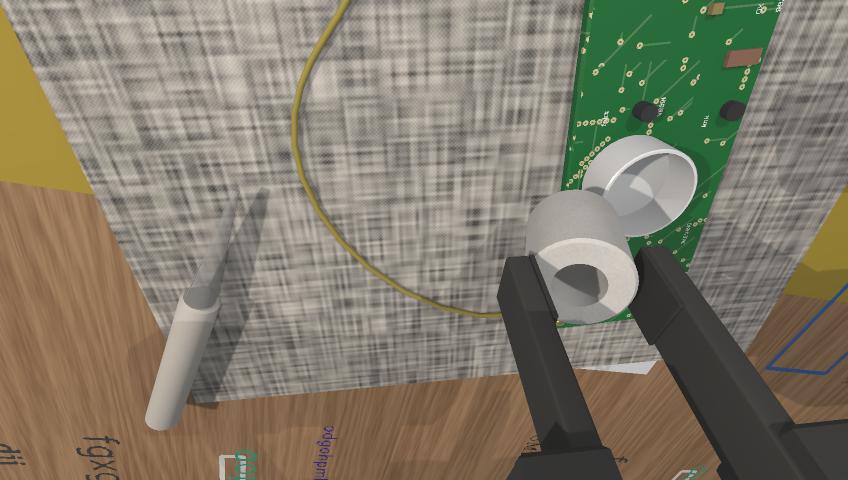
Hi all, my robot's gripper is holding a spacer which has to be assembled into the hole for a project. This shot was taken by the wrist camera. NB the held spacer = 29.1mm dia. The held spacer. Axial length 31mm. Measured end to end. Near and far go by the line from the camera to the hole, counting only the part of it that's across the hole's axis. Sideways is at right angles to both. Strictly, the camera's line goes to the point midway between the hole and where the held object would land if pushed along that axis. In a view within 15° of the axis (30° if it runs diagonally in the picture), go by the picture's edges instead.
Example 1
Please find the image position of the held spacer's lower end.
(571, 229)
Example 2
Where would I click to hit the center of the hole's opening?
(649, 196)
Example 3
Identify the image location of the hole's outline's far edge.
(671, 220)
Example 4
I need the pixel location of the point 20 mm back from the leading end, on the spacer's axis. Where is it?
(576, 263)
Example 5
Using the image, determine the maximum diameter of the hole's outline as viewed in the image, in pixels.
101
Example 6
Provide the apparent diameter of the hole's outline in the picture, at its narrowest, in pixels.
68
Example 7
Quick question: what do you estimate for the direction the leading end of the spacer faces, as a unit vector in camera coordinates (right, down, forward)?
[0.25, -0.52, 0.82]
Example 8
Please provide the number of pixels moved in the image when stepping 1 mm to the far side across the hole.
2.2
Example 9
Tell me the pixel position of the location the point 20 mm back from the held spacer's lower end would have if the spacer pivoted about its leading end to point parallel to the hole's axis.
(600, 264)
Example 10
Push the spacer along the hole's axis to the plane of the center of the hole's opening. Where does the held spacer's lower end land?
(564, 220)
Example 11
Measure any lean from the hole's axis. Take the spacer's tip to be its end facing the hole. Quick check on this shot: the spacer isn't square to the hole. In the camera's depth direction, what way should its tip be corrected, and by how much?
Toward the camera, 15.8°
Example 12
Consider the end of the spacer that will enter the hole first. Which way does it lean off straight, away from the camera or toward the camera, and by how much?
Away from the camera, 15.8°
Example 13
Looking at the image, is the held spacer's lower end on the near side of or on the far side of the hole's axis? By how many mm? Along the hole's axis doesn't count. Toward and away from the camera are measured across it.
16.7 mm to the near side
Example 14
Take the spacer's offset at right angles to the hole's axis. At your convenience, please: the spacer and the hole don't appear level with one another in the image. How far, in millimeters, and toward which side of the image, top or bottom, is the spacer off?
Toward the bottom, 24.3 mm
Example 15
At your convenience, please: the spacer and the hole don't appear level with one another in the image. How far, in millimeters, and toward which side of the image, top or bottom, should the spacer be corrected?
Toward the top, 24.3 mm
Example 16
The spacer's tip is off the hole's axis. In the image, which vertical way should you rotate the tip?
Down
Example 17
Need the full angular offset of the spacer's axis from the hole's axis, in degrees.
20.0
